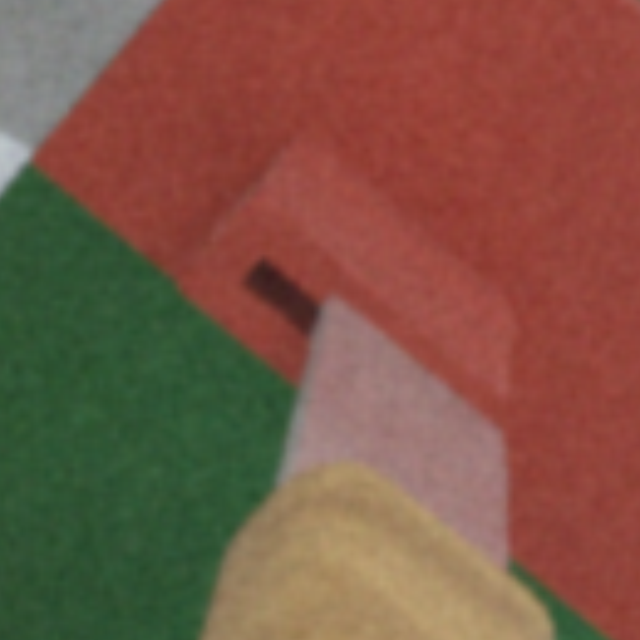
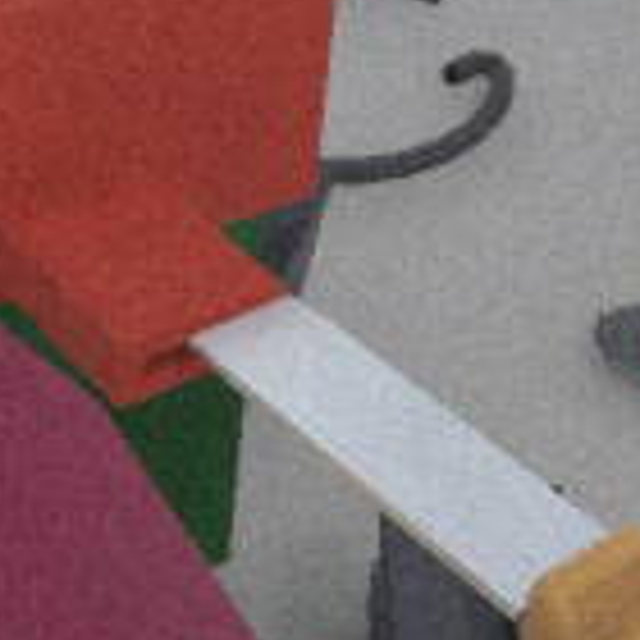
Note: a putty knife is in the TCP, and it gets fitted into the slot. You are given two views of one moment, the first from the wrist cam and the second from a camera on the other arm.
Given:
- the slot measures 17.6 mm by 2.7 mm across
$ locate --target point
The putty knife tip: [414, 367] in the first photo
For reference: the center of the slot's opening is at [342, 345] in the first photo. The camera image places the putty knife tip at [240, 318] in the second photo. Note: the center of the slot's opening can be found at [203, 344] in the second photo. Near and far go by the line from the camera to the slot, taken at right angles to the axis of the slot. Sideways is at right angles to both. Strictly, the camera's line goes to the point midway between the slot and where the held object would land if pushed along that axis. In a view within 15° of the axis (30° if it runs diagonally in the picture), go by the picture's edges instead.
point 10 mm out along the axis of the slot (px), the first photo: [330, 374]
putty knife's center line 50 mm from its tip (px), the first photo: [393, 571]
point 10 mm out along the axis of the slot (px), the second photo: [251, 388]
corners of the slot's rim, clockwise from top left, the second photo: [143, 359], [261, 313], [259, 331], [142, 377]
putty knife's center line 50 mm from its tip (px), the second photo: [534, 552]
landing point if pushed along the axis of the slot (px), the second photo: [237, 316]
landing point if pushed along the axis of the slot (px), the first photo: [414, 365]
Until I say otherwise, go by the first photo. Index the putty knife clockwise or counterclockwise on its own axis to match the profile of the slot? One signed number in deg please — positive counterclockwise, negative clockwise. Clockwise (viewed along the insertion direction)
0
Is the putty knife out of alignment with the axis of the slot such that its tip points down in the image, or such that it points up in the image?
up
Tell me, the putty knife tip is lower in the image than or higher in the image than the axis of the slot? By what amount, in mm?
lower, 1.7 mm
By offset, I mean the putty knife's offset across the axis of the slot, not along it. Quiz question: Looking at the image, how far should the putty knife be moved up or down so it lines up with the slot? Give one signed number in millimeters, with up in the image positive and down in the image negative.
+1.7 mm
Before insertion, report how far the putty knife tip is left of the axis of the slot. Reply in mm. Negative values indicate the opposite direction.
-5.3
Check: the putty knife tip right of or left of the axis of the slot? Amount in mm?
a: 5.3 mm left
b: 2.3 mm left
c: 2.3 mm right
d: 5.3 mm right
d
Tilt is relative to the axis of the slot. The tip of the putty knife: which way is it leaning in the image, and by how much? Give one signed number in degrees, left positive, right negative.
2°
